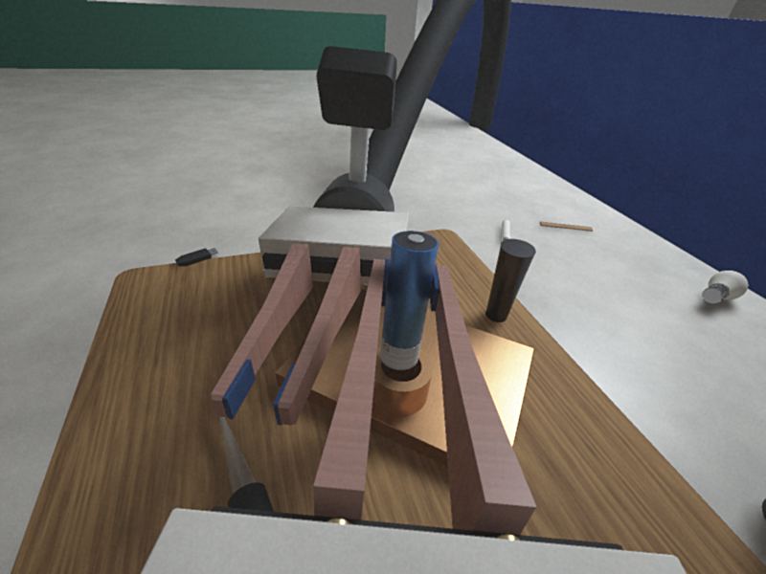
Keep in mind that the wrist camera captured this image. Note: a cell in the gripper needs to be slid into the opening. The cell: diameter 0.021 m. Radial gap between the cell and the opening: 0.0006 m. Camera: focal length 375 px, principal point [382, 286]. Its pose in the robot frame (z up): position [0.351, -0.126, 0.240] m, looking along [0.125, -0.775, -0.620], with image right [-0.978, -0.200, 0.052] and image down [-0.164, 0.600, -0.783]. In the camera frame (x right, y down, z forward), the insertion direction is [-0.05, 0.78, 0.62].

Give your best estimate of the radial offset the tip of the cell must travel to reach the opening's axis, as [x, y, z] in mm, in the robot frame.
[-2.2, 2.4, 0.0]
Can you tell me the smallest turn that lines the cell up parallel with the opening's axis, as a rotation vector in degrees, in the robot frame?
[-5, 1, 0]
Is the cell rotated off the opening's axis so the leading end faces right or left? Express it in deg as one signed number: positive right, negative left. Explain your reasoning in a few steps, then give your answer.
Leading end at [398, 356]
50 mm back along its center line: [410, 278]
If it were straight, that would be at [407, 283]
The difference has a component of 2.1 px right
At about 2.15 px/mm, that's 2.1 / 2.15 = 1.0 mm
Its rear end leans asin(1.0 / 50) = 1° that way, so its leading end points left
Answer: -1
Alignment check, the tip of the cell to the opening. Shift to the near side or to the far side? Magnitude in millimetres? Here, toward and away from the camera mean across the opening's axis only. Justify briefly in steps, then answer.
Leading end at [398, 356], opening at [401, 365]
Gap along the axis ≈ 3.9 mm
Pushed straight in, it lands at [398, 361]
Its miss has a component of 3.6 px to the far side
Scale that way ≈ 1.41 px/mm
Offset = 3.6 / 1.41 = 2.6 mm
Answer: Near side, 2.6 mm
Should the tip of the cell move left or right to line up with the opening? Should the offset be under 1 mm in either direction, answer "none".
Right
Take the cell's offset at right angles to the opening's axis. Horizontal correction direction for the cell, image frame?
right
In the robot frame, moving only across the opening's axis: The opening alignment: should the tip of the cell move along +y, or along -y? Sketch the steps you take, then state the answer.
Move right ≈ 2.0 mm, along [-1.00, -0.07, 0.00]
Move to the far side ≈ -2.6 mm, along [0.07, -1.00, 0.00]
y: 2.0 × -0.07 + -2.6 × -1.0 = 2.5 mm
Answer: +y
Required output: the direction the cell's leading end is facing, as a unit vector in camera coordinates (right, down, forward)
[-0.08, 0.83, 0.55]
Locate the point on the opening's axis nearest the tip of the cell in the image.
[402, 360]
